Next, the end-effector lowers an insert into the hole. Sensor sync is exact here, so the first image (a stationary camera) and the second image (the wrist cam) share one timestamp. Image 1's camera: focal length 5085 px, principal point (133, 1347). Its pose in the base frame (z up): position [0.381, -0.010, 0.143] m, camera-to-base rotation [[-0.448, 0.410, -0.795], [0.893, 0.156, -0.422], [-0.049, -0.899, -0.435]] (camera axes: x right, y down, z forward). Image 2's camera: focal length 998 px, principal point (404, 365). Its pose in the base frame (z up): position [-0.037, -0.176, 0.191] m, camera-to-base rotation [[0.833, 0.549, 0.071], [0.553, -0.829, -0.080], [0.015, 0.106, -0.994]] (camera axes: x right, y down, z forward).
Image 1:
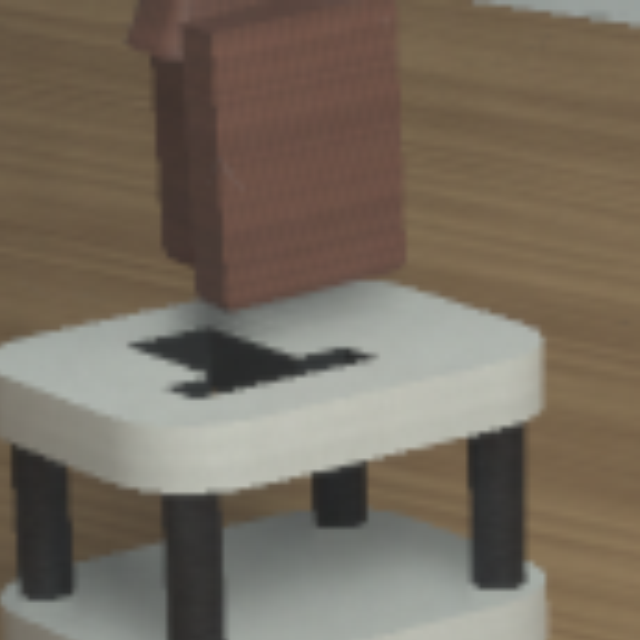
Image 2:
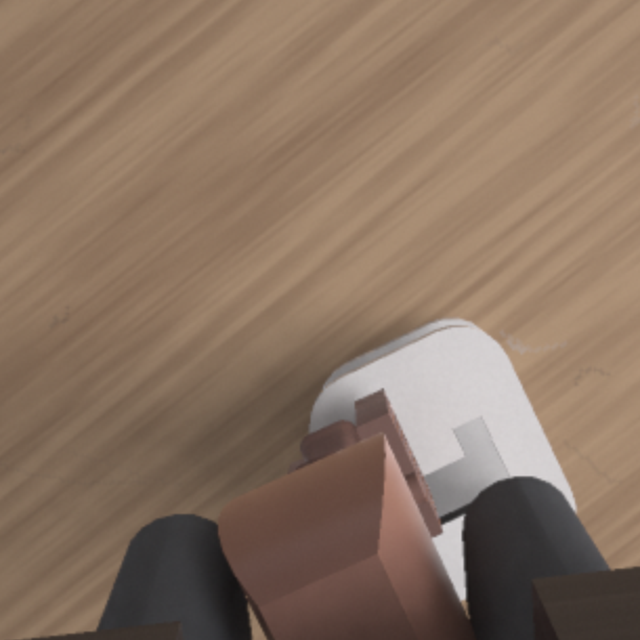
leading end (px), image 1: (259, 269)
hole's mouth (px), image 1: (226, 357)
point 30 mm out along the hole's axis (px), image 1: (211, 2)
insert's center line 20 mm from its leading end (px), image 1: (248, 43)
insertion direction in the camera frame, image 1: [0.05, 0.90, 0.44]
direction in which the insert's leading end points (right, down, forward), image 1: [0.06, 0.88, 0.47]
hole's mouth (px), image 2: (453, 490)
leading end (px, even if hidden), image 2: (354, 463)
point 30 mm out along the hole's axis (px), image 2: (467, 541)
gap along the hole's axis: 3.1 mm
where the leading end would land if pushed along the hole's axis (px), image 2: (355, 459)
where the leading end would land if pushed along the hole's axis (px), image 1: (261, 304)
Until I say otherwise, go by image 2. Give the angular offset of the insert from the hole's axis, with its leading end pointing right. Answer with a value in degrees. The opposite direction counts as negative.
-2
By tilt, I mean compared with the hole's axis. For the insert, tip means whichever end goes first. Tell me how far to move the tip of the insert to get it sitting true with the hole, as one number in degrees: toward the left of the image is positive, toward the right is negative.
-2°
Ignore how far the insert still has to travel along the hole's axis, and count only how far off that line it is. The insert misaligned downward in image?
No
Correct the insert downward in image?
Yes
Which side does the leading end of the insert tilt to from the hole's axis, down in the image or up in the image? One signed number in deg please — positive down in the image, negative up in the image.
-1
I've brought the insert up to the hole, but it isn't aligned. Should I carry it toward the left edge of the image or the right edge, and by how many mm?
The right edge, 16.5 mm
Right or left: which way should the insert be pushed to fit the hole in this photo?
It should be pushed to the right.
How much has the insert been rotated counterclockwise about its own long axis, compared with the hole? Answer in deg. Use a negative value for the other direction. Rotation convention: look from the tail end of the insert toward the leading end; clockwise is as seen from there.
-2
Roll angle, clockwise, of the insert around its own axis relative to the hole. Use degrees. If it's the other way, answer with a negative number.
2
